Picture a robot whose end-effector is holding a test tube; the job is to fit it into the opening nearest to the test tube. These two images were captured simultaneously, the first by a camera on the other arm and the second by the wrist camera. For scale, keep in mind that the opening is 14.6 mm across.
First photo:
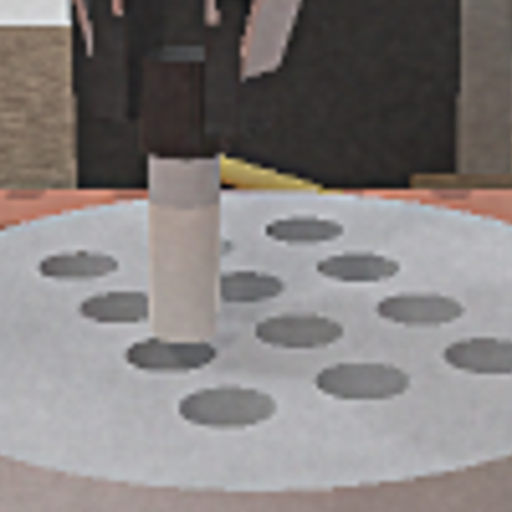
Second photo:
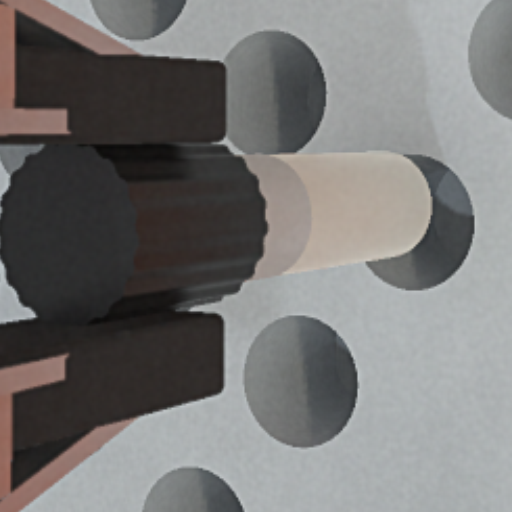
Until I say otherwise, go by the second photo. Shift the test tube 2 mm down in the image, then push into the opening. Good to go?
No. Swing the test tube's tail end 4 deg towards the camera, pivoting on its tip. Then make that move, and guide it straight in.
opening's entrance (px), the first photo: [170, 353]
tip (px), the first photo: [183, 333]
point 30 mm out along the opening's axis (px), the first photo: [166, 173]
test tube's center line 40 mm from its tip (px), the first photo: [185, 84]
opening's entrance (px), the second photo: [412, 222]
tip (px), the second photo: [390, 204]
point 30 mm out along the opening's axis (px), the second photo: [249, 243]
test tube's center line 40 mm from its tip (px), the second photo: [111, 229]
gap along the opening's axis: 4 mm
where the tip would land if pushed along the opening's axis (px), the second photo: [407, 202]
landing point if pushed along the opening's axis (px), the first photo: [184, 354]
